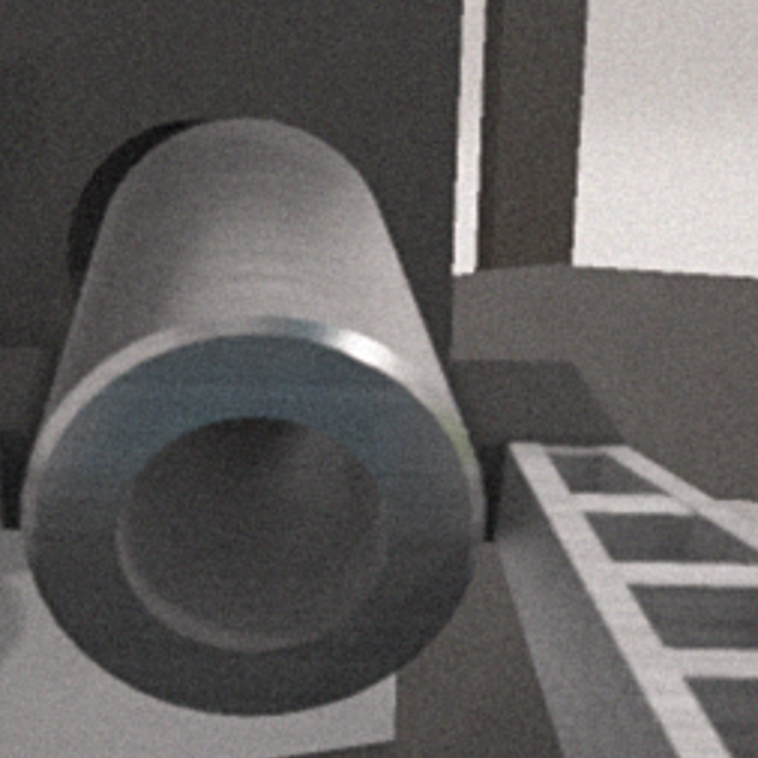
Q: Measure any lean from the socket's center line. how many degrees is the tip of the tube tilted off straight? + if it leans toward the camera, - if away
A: -14°

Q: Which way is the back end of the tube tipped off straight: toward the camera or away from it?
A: The back end is tipped toward the camera.

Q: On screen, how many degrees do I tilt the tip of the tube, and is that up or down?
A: 17°, down

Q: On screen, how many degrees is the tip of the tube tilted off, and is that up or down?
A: 17°, up

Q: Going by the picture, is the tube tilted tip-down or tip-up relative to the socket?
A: tip-up
